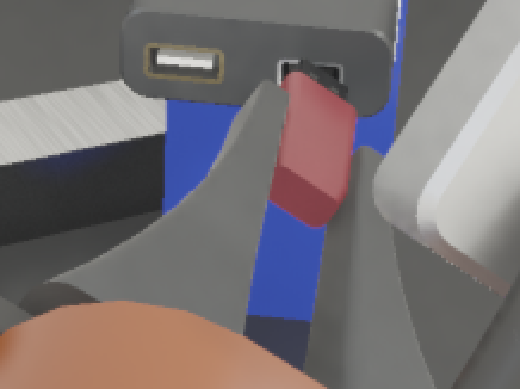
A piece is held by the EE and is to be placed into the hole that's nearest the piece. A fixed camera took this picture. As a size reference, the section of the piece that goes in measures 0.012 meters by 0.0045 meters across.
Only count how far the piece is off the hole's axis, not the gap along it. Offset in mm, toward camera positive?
1.9 mm

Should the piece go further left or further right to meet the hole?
left

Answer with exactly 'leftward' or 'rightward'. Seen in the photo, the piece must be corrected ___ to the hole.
leftward

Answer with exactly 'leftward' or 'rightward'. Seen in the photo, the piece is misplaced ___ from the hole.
rightward

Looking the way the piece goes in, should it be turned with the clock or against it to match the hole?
Against it

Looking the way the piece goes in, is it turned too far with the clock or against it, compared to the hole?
With it
